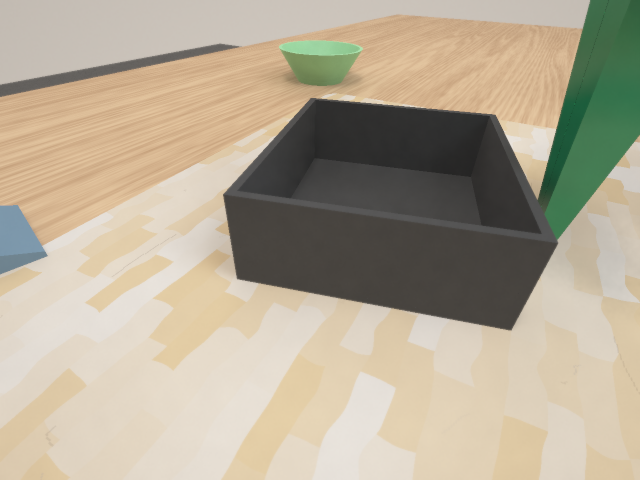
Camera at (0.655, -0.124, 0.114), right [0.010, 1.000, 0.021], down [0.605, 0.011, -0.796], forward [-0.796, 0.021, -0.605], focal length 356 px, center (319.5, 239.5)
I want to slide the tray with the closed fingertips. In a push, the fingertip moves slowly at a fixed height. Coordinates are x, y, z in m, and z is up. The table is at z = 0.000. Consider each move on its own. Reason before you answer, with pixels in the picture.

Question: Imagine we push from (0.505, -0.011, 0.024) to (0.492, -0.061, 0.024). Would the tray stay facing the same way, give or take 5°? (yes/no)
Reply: Center of mass: (384, 195)
Path: (541, 202) to (434, 188)
Looking along the push, its line passes 0.001 m left of the center of mass.
That leaves almost no lever to turn it.
Answer: yes

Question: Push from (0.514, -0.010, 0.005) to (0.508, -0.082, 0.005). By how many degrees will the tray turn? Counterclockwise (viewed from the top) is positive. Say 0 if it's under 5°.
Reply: Center of mass: (384, 195)
Path: (538, 245) to (394, 237)
Looking along the push, its line passes 0.023 m left of the center of mass.
Pushing on the left turns it clockwise.
Answer: -18

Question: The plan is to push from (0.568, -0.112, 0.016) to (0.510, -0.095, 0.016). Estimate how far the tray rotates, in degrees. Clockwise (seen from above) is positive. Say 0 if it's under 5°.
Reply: Center of mass: (384, 195)
Path: (347, 309) to (373, 220)
Looking along the push, its line passes 0.002 m left of the center of mass.
That leaves almost no lever to turn it.
Answer: 0

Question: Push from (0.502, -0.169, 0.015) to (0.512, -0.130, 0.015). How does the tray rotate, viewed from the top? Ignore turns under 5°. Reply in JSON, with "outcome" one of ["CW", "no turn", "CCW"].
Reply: Center of mass: (384, 195)
Path: (224, 211) to (302, 223)
Looking along the push, its line passes 0.037 m right of the center of mass.
Pushing on the right turns it counterclockwise.
Answer: {"outcome": "CCW"}
